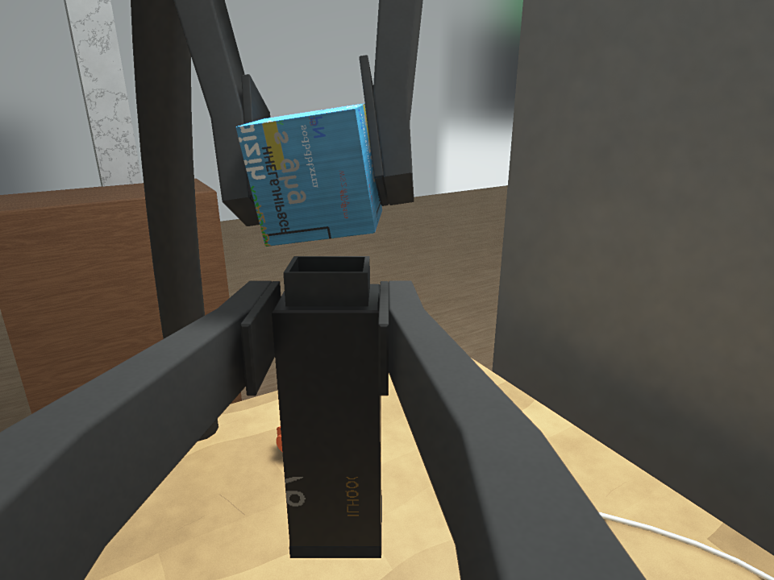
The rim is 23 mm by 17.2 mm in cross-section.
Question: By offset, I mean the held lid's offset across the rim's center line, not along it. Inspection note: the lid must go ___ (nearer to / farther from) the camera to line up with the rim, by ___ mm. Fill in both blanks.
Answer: Farther from, 4.3 mm

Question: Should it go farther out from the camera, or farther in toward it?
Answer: Farther out from the camera, 4.3 mm.

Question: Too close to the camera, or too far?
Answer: Too close.

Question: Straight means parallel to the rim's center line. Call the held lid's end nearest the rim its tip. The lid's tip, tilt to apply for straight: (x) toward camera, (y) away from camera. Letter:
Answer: x

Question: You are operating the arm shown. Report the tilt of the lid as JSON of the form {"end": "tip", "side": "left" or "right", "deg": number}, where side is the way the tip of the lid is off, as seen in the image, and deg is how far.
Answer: {"end": "tip", "side": "right", "deg": 9}

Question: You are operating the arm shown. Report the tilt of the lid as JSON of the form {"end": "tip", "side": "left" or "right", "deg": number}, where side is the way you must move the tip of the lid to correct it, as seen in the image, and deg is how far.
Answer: {"end": "tip", "side": "left", "deg": 9}

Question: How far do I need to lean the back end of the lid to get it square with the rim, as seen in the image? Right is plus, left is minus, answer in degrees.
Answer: 9°
